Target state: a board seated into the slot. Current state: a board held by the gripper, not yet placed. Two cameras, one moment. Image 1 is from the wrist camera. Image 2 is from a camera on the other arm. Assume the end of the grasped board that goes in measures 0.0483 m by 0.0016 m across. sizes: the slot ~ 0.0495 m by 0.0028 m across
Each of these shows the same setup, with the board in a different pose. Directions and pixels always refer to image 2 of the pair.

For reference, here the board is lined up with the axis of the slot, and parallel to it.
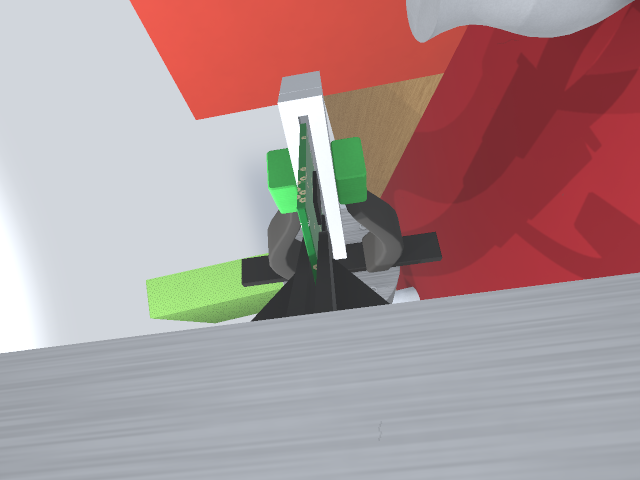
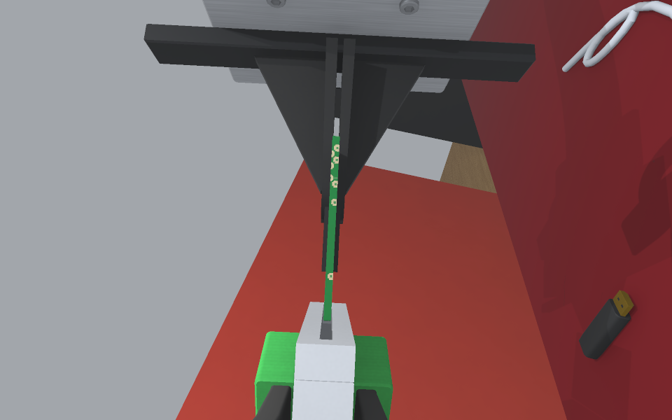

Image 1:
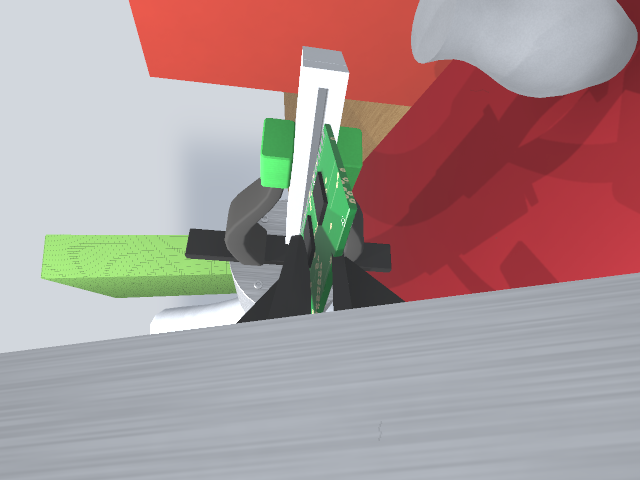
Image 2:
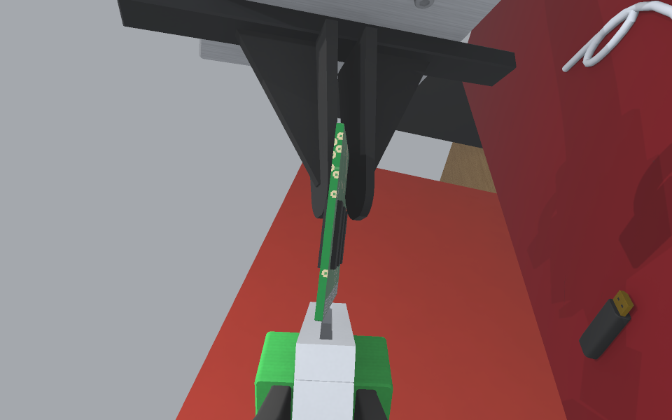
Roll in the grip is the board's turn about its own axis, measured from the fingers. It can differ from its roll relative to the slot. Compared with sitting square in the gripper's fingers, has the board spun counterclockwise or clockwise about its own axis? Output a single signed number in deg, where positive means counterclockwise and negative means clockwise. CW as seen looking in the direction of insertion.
-21

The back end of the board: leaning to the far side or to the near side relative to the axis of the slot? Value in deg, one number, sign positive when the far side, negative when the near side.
0

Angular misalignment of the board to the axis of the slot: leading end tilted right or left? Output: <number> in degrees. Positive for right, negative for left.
-4

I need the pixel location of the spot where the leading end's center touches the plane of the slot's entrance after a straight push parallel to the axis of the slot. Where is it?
(327, 323)

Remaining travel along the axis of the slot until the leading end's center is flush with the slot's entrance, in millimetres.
4.6 mm

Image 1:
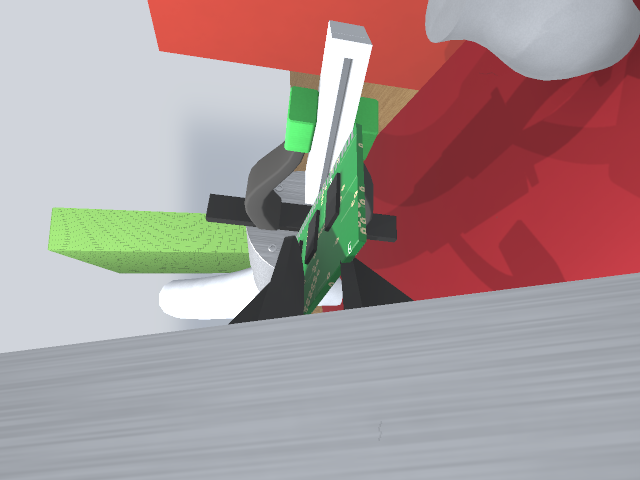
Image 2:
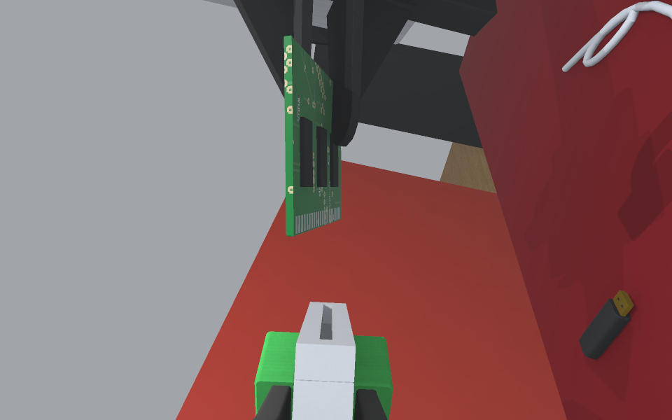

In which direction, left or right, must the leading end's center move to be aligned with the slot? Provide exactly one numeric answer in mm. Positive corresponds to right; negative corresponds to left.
3.2

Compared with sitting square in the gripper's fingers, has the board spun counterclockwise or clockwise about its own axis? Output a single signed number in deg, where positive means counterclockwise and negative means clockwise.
-31

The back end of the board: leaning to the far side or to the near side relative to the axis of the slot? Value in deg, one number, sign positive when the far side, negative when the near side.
-7

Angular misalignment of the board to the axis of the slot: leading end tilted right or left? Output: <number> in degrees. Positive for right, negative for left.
3

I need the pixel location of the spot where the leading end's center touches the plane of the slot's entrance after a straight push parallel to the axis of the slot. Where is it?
(314, 322)

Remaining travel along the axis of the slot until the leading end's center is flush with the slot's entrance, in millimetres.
24.1 mm

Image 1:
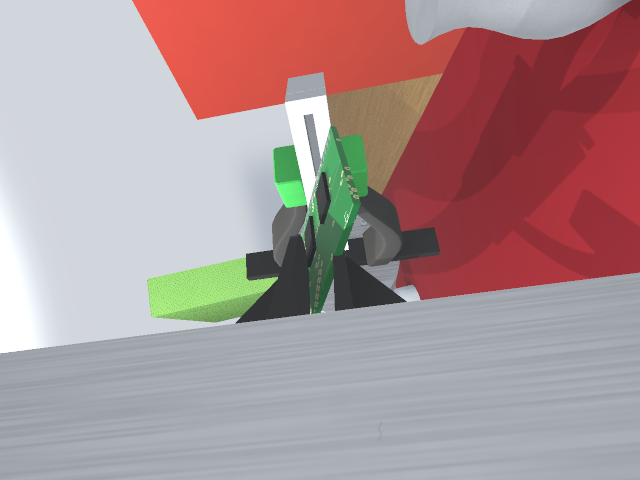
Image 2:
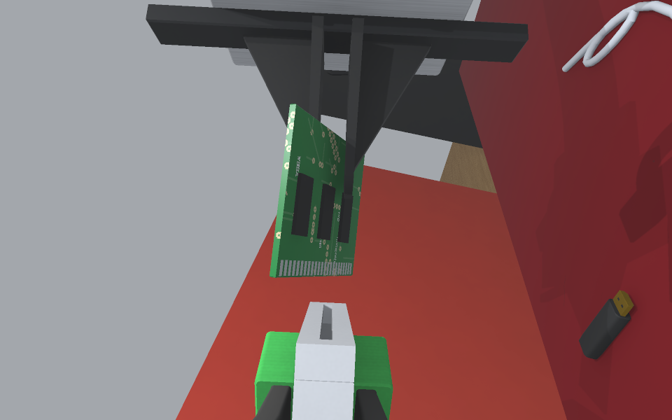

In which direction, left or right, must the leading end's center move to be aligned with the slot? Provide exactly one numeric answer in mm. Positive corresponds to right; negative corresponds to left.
2.9

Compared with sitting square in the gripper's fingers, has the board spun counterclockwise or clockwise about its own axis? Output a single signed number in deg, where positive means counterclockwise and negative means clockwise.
-23

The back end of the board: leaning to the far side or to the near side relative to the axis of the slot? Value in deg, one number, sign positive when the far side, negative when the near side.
1

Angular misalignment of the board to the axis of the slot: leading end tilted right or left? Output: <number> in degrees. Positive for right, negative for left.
-3

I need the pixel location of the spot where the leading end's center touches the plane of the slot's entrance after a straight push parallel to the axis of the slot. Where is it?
(316, 316)

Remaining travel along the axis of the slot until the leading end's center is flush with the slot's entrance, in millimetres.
10.8 mm

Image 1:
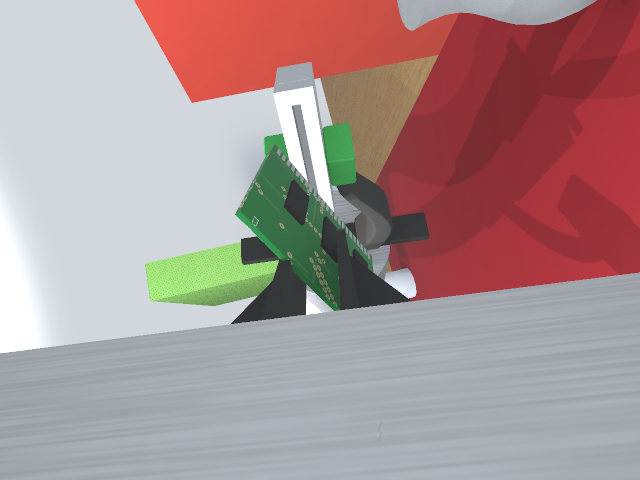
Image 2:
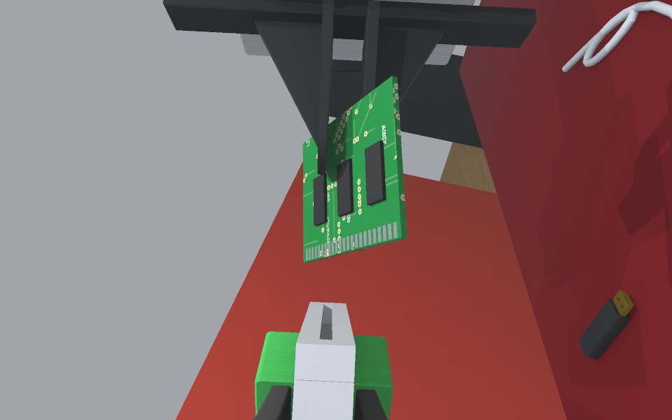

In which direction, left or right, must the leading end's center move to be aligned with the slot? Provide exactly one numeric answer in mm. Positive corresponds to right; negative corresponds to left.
-4.3

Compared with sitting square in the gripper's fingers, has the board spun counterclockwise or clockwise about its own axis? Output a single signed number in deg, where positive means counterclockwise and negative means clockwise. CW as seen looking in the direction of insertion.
29

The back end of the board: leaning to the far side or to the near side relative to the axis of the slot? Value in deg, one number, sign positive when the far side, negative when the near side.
9

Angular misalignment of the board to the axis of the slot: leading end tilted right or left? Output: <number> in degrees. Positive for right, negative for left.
4

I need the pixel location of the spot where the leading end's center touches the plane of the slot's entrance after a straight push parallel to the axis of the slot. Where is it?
(343, 319)

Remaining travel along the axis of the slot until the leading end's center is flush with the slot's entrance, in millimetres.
17.6 mm
